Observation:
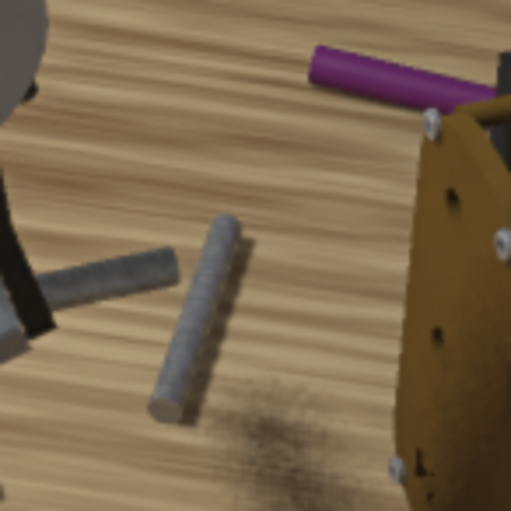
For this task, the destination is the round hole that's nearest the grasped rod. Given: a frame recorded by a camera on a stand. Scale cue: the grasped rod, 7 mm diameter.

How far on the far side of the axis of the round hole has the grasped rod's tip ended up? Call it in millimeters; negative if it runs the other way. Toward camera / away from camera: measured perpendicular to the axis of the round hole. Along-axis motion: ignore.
0.0

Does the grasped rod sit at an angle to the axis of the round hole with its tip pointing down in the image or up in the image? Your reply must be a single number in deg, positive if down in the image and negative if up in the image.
0
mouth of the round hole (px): [454, 207]
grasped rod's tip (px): [173, 266]
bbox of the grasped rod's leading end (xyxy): [167, 246, 180, 285]
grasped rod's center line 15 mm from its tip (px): [92, 283]
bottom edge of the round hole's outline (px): [458, 228]
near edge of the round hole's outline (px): [461, 205]
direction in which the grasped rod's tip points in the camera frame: [0.94, -0.15, 0.31]
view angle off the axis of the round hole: 70 deg
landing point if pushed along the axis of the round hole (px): [454, 207]
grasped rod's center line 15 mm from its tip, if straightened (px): [92, 282]
